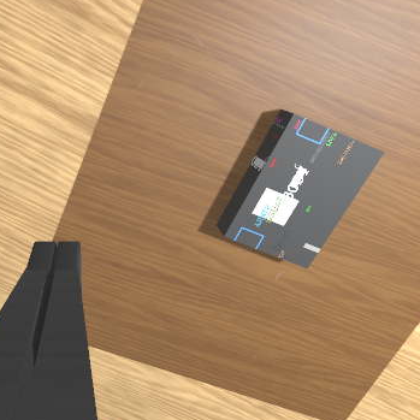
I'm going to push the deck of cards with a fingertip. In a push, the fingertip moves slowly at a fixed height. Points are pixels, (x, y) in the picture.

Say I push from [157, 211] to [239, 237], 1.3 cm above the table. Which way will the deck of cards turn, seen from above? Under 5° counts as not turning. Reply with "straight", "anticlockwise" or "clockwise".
anticlockwise

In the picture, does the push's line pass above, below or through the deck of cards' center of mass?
Below it

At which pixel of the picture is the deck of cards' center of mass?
[294, 191]

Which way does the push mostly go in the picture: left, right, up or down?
right
